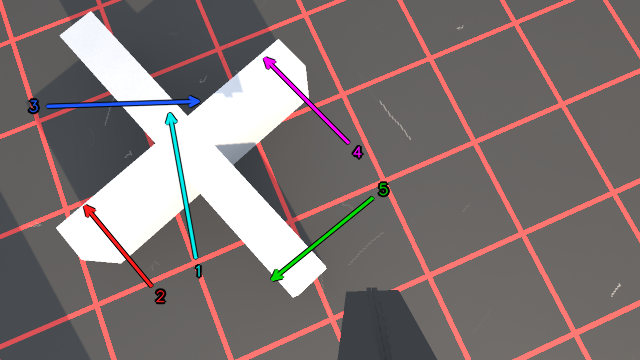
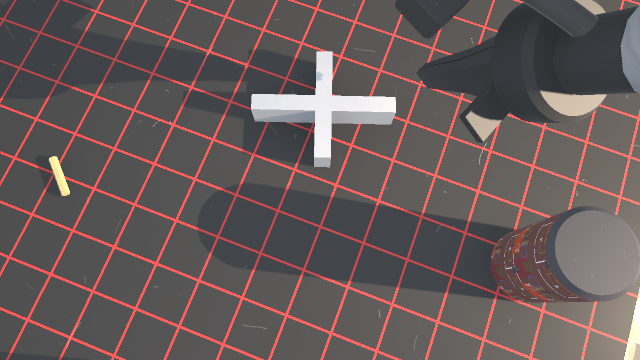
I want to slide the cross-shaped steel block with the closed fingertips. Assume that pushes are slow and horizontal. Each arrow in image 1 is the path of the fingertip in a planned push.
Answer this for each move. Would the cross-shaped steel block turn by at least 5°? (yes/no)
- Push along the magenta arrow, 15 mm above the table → yes
